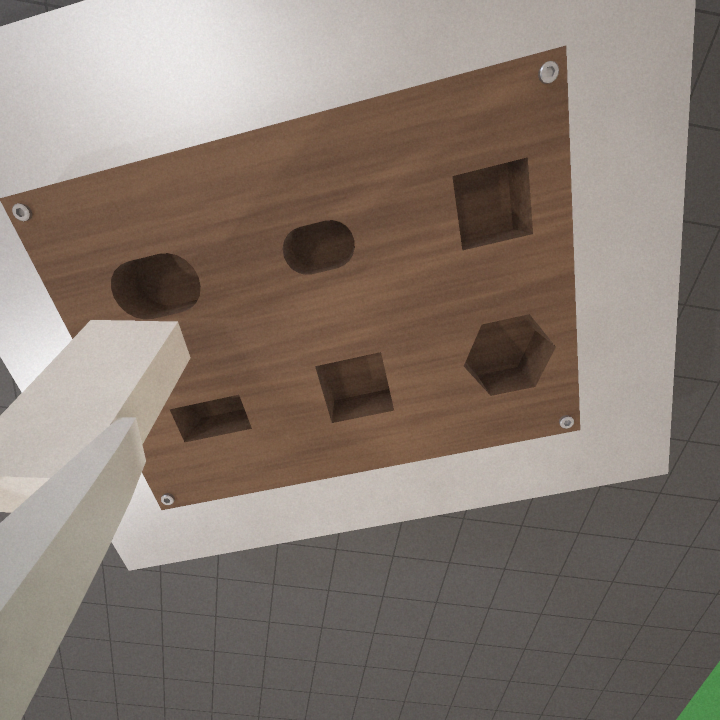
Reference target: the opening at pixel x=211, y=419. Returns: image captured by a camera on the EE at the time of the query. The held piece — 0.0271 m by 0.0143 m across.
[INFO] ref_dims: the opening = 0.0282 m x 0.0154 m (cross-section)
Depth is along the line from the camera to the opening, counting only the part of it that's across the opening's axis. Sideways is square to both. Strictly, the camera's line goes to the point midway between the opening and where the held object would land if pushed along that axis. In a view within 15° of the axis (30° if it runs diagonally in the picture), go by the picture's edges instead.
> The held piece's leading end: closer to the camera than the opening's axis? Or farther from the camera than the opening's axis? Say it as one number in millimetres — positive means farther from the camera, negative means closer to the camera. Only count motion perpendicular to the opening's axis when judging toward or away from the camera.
-19.9
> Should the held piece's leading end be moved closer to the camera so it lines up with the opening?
no
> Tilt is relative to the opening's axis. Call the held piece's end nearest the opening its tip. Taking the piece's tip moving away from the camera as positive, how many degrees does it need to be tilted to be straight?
15°
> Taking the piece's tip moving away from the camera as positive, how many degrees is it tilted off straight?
-15°
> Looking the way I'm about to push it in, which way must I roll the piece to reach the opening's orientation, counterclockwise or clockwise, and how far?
Counterclockwise, 13°.
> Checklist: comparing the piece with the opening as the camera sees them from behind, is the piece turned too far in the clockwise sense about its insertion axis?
Yes
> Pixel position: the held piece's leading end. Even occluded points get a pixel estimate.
(142, 339)
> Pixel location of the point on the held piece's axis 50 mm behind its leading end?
(42, 475)
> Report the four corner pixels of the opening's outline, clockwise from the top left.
(169, 409), (239, 394), (252, 428), (184, 442)
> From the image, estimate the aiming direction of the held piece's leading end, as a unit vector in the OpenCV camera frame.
[0.05, -0.64, 0.77]
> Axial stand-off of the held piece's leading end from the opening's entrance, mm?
16.9 mm
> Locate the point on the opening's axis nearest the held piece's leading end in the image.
(195, 443)
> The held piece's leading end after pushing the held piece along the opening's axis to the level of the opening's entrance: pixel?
(165, 323)
